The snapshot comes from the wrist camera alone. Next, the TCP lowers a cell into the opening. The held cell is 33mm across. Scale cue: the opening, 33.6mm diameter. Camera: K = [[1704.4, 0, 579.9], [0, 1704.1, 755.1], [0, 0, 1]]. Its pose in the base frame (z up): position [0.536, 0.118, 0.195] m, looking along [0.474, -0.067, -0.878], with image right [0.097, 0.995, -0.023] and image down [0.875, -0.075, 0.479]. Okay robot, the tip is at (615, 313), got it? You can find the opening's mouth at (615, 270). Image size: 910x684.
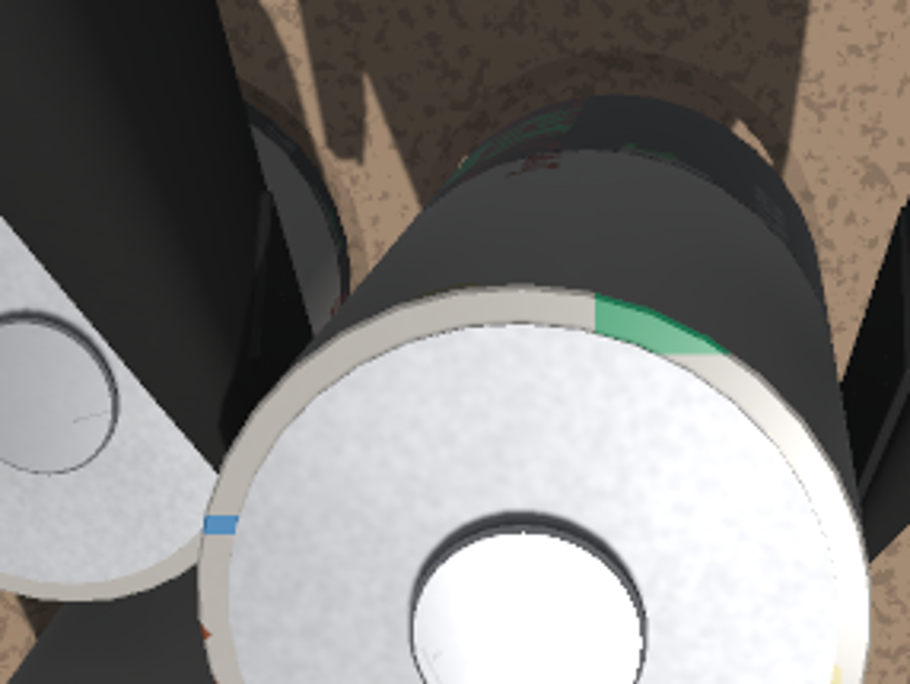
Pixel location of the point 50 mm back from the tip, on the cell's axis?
(552, 545)

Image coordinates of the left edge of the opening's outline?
(432, 269)

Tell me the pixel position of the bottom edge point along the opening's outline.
(613, 447)

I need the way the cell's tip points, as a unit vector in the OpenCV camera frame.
[0.09, -0.48, 0.87]

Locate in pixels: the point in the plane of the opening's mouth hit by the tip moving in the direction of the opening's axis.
(616, 252)

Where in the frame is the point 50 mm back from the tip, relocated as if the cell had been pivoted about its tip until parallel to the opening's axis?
(610, 545)

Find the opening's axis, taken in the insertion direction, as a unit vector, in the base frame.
[0.00, 0.00, -1.00]

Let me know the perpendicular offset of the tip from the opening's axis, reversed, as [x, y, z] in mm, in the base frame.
[1.6, -0.2, 0.0]

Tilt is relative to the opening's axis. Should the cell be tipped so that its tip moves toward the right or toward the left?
Its tip should move toward the left.

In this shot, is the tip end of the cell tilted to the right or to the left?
It's tilted to the right.

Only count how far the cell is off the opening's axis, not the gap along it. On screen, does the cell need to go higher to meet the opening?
No

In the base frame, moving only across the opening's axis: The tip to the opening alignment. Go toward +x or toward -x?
+x
